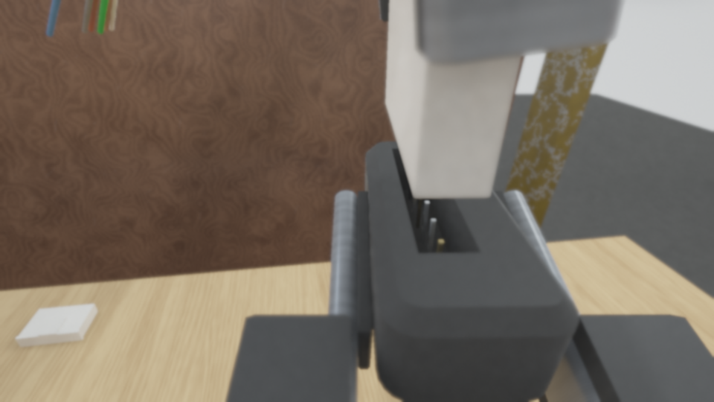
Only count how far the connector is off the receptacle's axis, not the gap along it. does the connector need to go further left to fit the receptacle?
no
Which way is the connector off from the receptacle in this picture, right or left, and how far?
Left, 1.4 mm
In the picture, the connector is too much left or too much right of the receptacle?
Too much left
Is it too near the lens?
Yes
